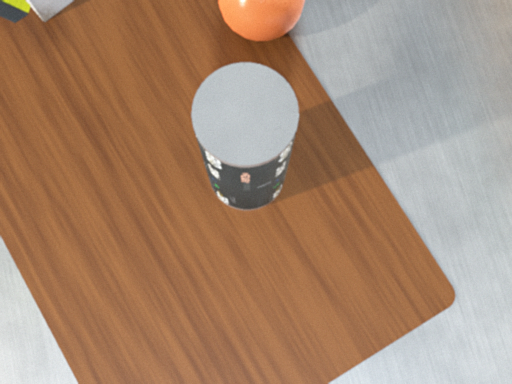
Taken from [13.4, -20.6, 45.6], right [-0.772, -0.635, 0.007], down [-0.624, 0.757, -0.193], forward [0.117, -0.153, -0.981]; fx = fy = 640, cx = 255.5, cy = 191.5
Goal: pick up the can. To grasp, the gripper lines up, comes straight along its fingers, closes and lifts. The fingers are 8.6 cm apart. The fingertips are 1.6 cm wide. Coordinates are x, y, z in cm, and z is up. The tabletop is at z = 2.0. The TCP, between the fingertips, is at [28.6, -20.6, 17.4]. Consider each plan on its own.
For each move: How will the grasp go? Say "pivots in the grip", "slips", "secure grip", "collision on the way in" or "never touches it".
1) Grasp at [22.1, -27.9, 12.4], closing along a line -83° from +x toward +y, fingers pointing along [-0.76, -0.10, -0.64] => slips
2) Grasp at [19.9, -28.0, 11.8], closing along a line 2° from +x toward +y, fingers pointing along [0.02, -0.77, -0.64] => secure grip
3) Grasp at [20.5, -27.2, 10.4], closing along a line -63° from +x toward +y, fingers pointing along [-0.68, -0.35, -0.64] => secure grip
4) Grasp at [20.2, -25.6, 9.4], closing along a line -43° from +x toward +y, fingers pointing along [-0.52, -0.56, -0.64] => slips
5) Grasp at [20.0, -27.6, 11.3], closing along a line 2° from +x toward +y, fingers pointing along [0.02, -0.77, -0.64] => secure grip
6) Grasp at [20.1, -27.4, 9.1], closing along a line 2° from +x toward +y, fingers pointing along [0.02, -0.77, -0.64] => secure grip
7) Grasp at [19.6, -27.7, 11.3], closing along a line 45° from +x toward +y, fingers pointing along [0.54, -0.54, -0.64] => secure grip
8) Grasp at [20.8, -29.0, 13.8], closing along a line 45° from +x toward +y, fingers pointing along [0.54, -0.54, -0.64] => secure grip
